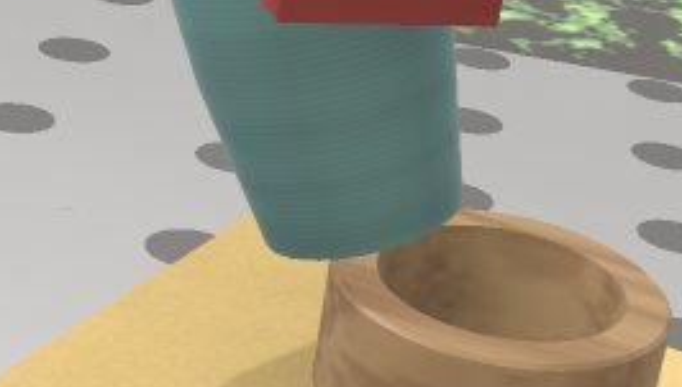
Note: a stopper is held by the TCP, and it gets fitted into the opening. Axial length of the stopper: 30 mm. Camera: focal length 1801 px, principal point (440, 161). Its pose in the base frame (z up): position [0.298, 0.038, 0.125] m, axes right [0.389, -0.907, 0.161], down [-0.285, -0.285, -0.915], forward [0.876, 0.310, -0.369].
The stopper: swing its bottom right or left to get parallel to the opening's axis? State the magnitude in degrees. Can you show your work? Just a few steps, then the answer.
Bottom at (363, 215)
10 mm back along its center line: (338, 106)
If it were straight, that would be at (381, 106)
The difference has a component of 42.8 px left
At about 12.09 px/mm, that's 42.8 / 12.09 = 3.5 mm
Its rear end leans asin(3.5 / 10) = 20° that way, so its bottom points right
So: left, 20°

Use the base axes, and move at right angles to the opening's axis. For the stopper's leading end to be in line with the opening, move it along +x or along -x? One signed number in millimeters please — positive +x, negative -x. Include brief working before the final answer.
Move right ≈ 12.7 mm, along [0.33, -0.94, 0.00]
Move farther from the camera ≈ 4.4 mm, along [0.94, 0.33, 0.00]
x: 12.7 × 0.33 + 4.4 × 0.94 = 8.3 mm
So: 8.3

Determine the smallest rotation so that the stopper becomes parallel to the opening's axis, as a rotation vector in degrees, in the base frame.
[20, 7, 0]

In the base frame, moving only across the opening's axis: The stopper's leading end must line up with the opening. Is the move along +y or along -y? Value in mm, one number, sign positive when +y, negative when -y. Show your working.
Move right ≈ 12.7 mm, along [0.33, -0.94, 0.00]
Move farther from the camera ≈ 4.4 mm, along [0.94, 0.33, 0.00]
y: 12.7 × -0.94 + 4.4 × 0.33 = -10.5 mm
So: -10.5

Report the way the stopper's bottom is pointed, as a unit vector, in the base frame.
[0.12, -0.33, -0.94]

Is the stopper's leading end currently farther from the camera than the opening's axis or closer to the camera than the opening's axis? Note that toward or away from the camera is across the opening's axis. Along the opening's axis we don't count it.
closer

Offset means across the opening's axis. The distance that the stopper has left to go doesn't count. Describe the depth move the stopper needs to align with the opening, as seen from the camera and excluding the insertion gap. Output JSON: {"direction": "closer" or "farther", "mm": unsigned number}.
{"direction": "farther", "mm": 4.4}

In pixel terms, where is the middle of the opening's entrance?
(502, 279)

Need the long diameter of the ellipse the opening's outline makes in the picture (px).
254 px

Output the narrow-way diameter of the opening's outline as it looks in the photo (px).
108 px

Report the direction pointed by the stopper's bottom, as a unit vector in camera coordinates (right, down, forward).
[0.20, 0.92, 0.35]

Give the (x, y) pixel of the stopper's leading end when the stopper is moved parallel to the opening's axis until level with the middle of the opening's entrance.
(354, 275)
